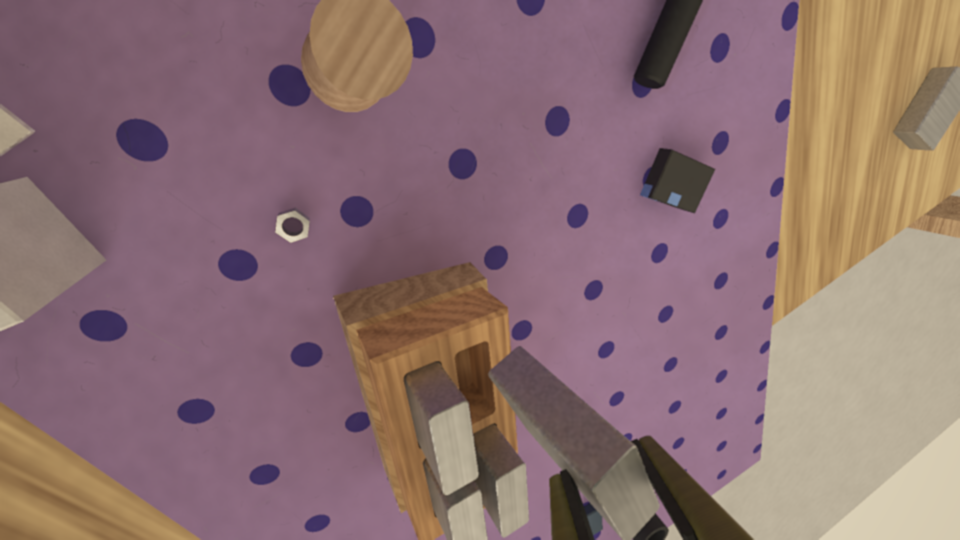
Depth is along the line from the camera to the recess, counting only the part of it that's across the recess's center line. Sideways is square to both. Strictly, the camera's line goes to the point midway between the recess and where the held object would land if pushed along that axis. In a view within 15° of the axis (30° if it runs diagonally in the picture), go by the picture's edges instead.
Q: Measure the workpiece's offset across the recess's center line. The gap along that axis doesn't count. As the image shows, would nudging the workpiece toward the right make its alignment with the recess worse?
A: Yes

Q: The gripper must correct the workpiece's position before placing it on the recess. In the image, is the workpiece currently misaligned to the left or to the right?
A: To the right

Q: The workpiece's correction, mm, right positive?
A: -10.4 mm

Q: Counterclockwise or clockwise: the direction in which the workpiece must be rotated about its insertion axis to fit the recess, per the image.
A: clockwise

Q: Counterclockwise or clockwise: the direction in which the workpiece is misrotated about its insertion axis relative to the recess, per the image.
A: counterclockwise

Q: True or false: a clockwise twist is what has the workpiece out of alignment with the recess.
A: False

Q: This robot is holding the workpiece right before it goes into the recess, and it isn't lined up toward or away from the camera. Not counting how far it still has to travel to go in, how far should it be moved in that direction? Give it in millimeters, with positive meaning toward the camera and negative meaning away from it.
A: -9.2 mm

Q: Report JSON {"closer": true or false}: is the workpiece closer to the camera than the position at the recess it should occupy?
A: {"closer": true}

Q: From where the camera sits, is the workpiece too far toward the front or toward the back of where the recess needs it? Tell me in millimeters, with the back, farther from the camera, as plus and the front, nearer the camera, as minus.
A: -9.2 mm
